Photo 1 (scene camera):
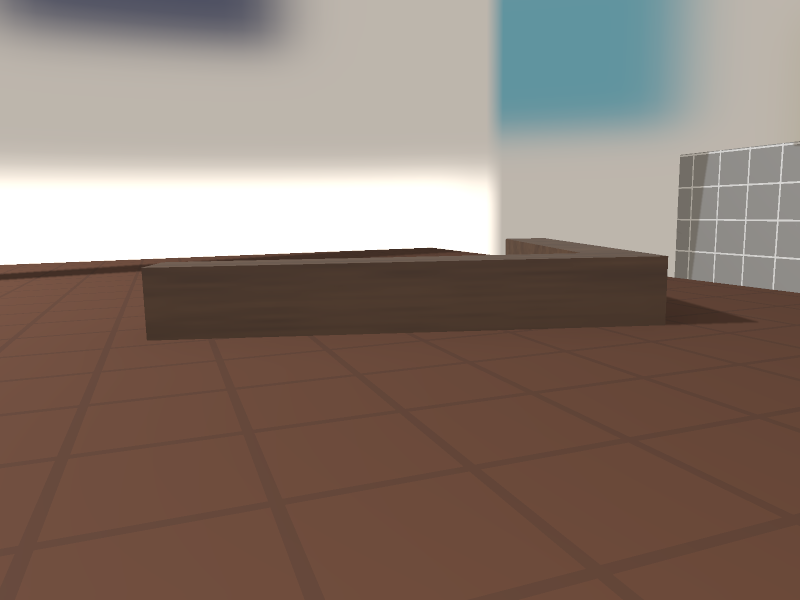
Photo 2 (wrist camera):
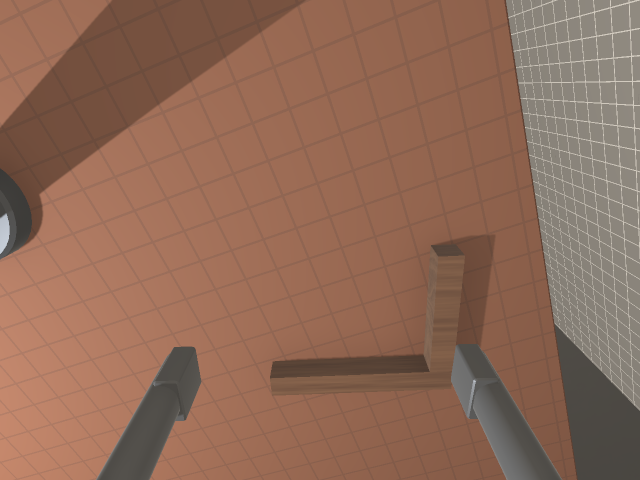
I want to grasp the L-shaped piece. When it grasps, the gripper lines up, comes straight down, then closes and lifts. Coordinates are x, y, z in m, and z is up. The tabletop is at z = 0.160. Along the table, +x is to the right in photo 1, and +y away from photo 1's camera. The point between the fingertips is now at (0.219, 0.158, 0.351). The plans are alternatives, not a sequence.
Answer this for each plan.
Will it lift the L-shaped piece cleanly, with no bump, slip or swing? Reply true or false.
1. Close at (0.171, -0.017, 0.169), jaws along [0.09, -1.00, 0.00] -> true
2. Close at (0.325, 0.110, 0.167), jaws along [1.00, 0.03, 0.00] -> true
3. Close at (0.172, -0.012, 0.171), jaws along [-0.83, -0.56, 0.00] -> false
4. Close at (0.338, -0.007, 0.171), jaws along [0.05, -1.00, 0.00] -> false
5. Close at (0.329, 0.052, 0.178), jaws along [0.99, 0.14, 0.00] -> true
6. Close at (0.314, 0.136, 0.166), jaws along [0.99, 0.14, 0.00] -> false
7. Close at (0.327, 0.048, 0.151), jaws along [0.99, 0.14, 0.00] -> false
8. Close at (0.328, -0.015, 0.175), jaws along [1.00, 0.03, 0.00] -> false
